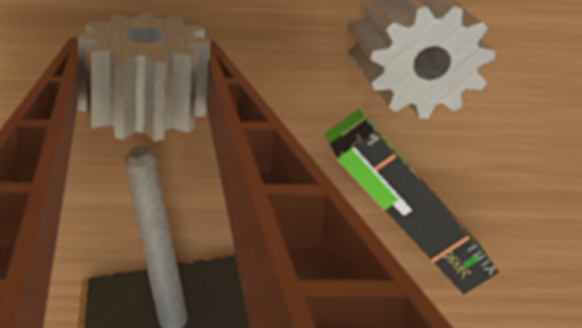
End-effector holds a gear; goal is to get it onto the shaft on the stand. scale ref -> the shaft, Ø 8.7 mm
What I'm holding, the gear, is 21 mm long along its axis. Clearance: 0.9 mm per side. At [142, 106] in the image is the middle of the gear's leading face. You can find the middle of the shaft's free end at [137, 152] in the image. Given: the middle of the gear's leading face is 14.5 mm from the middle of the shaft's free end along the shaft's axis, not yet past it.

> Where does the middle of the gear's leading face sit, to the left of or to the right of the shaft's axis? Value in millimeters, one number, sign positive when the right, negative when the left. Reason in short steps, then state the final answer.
Leading end at [142, 106], shaft at [137, 152]
Gap along the axis ≈ 14.5 mm
Pushed straight on, it lands at [151, 152]
Its miss has a component of 13.7 px to the right
Scale that way ≈ 3.62 px/mm
Offset = 13.7 / 3.62 = 3.8 mm
Answer: 3.8
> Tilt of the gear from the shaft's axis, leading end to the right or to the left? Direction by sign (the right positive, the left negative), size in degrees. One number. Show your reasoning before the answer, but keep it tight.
Leading end at [142, 106]
20 mm back along its center line: [143, 37]
If it were straight, that would be at [128, 39]
The difference has a component of 15.3 px to the right
At about 3.83 px/mm, that's 15.3 / 3.83 = 4.0 mm
Its rear end leans asin(4.0 / 20) = 12° that way, so its leading end points to the left
Answer: -12
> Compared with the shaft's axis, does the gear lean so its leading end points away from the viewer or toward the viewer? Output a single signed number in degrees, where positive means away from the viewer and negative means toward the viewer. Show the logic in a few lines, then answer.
If it were straight, the gear would be seen about 60° from end-on
It's seen about 62° from end-on
Its rear end leans 62 - 60 = 2° away from the viewer, so its leading end points toward the viewer
Answer: -2
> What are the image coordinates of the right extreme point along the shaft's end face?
[147, 150]
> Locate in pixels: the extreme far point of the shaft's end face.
[136, 146]
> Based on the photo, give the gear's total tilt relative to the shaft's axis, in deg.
12
